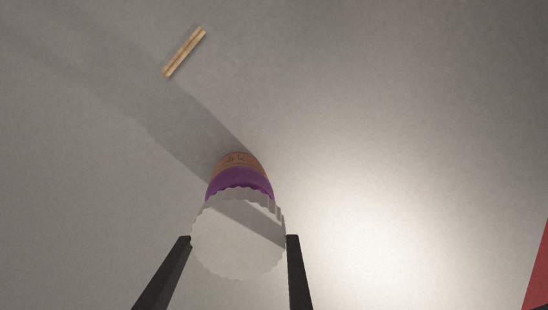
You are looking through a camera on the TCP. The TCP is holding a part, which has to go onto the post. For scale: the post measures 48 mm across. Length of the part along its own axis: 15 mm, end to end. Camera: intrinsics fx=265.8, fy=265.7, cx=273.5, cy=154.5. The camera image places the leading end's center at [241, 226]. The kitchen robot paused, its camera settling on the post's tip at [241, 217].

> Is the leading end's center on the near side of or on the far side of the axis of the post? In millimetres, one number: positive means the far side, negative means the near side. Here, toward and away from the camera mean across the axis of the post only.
-0.2

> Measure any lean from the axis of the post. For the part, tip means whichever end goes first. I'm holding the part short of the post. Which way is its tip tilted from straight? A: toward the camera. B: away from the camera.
A

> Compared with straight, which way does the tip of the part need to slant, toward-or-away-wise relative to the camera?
Away from the camera

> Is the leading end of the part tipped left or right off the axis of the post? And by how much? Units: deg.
right, 8°
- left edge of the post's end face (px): [205, 220]
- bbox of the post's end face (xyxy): [205, 184, 275, 249]
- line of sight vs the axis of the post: 23°
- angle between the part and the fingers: 0°
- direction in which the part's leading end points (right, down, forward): [0.00, -0.32, 0.95]
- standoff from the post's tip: 13.7 mm
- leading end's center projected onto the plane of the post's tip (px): [241, 217]
